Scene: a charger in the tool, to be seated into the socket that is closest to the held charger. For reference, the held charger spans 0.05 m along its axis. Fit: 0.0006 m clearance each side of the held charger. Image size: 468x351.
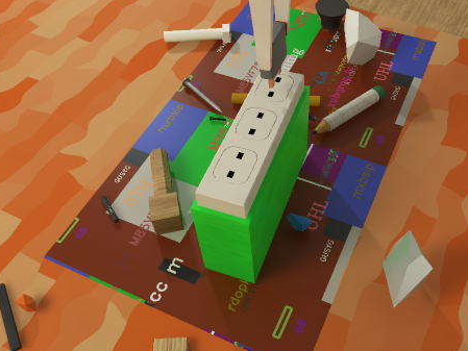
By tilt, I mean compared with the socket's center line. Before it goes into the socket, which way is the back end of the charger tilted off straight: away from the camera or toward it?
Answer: The back end is tilted 6° away from the camera.

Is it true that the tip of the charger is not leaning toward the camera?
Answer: No

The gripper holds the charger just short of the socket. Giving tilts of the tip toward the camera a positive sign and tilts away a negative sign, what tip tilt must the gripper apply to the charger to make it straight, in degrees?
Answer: -6°

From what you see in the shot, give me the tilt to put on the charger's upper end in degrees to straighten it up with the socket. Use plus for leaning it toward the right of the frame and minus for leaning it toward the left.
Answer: 4°

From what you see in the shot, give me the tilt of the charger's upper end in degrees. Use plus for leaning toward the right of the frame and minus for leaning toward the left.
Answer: -4°

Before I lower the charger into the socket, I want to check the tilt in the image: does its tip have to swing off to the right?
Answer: No
